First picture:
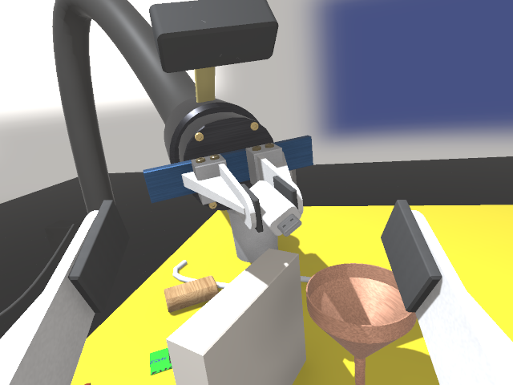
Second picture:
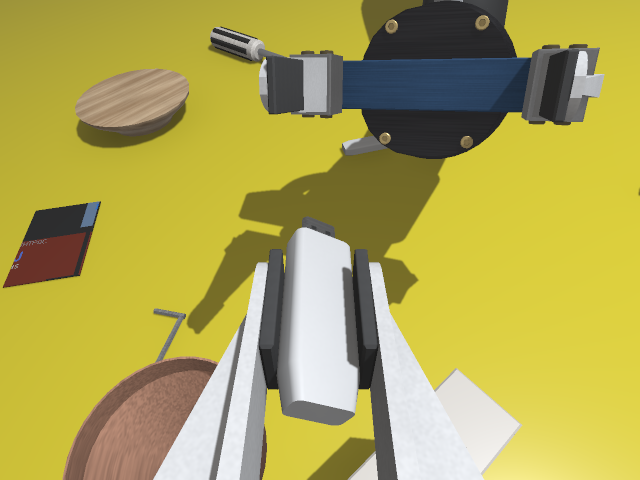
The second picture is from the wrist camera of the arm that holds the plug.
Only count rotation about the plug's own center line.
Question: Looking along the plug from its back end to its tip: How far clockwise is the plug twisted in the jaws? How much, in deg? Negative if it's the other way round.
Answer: 27.8
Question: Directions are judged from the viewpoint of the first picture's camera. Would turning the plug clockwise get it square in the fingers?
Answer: Yes
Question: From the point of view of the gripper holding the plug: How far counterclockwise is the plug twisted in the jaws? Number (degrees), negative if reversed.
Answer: -27.8
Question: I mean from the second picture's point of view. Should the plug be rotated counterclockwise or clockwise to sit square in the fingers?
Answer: Counterclockwise
